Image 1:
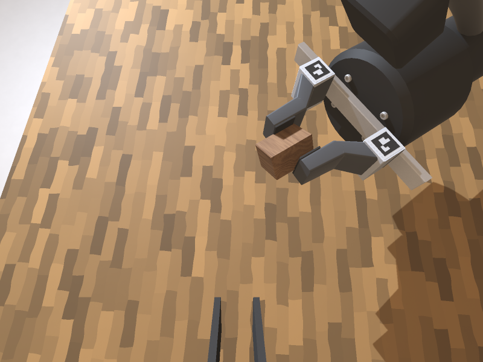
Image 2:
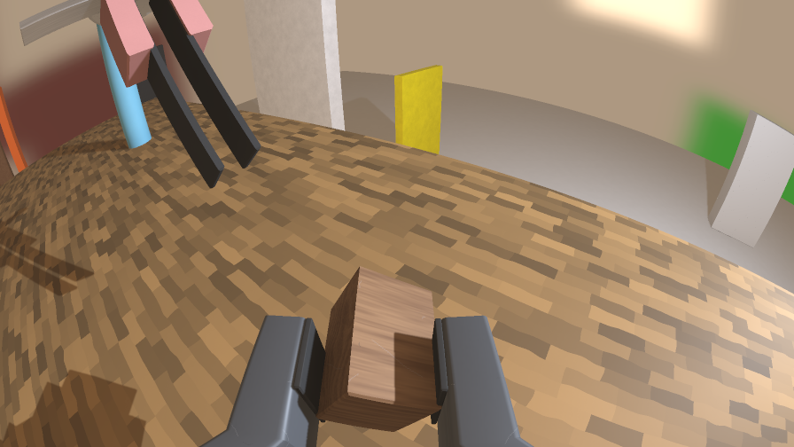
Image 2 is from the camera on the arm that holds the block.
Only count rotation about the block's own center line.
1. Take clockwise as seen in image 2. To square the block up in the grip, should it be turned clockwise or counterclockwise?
counterclockwise
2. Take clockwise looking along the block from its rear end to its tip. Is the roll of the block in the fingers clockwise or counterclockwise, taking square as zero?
clockwise
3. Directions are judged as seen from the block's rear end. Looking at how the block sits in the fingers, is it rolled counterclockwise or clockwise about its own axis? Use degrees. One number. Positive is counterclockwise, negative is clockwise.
-29.3
